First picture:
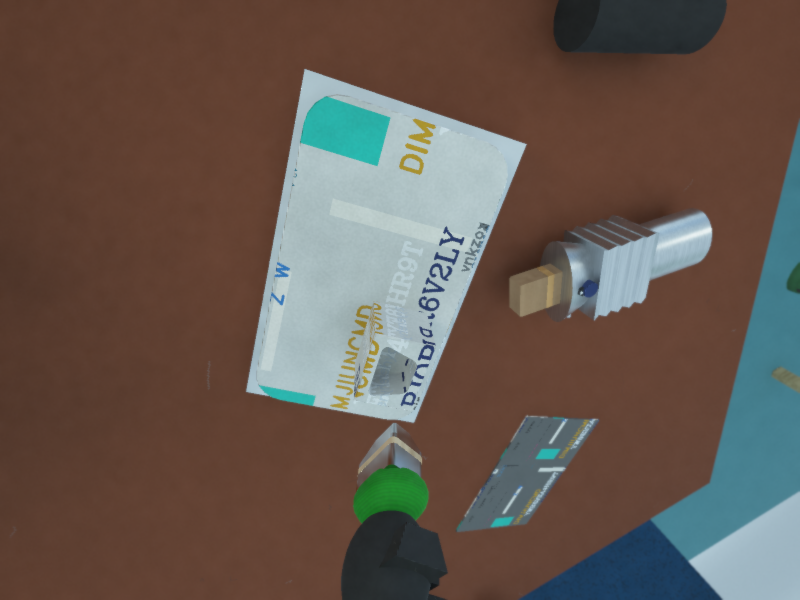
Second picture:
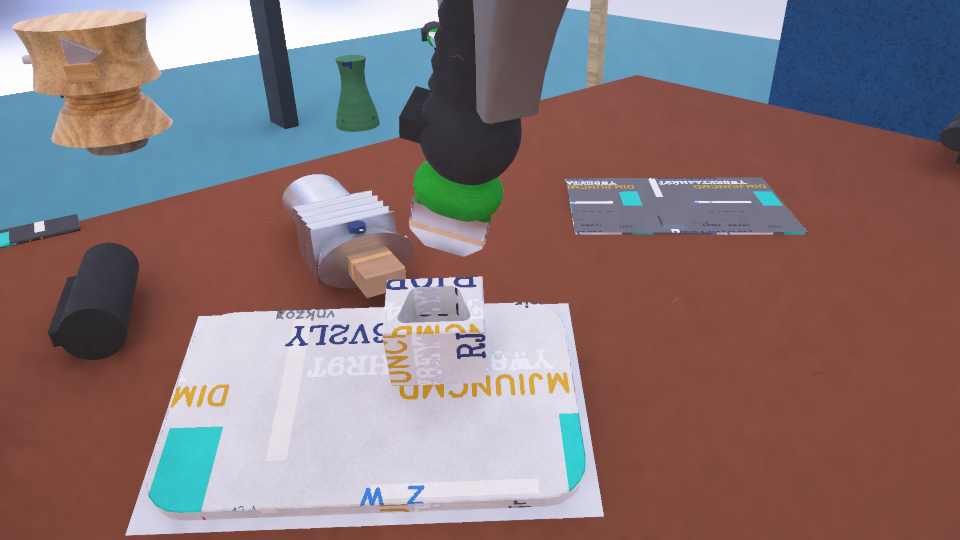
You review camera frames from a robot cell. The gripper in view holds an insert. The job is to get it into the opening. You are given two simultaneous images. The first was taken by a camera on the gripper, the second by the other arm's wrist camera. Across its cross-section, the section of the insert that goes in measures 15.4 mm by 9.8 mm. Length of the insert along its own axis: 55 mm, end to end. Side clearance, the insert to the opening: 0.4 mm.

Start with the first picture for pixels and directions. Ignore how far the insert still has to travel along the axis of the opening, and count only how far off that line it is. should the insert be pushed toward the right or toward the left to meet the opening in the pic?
toward the right

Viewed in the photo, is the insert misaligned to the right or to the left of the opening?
Left

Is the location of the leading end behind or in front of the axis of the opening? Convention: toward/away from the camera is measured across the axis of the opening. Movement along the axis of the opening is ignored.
Behind

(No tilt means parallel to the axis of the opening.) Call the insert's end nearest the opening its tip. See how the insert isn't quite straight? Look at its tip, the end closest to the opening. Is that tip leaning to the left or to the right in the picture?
Right

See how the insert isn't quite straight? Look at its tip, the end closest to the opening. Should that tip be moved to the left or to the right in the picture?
Left

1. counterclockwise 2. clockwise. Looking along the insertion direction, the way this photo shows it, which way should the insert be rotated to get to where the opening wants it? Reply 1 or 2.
1

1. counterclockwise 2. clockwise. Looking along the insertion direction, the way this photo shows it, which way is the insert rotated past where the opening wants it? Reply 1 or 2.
2

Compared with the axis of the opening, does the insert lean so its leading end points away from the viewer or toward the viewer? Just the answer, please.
Toward

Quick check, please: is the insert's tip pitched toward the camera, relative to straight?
Yes
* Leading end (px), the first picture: (394, 437)
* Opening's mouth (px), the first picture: (393, 374)
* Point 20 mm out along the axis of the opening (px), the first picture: (399, 427)
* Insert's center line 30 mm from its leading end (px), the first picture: (385, 583)
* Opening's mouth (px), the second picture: (434, 303)
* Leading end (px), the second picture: (447, 241)
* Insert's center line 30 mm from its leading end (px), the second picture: (471, 123)
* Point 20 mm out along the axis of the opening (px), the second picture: (428, 238)
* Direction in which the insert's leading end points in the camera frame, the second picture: [-0.17, 0.65, 0.74]
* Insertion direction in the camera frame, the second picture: [0.01, 0.70, 0.71]
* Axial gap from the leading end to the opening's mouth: 1.91 cm
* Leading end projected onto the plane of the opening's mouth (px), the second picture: (451, 303)
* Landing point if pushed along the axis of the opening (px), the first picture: (389, 386)

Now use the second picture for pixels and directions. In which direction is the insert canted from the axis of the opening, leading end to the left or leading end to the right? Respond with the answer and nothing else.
Left
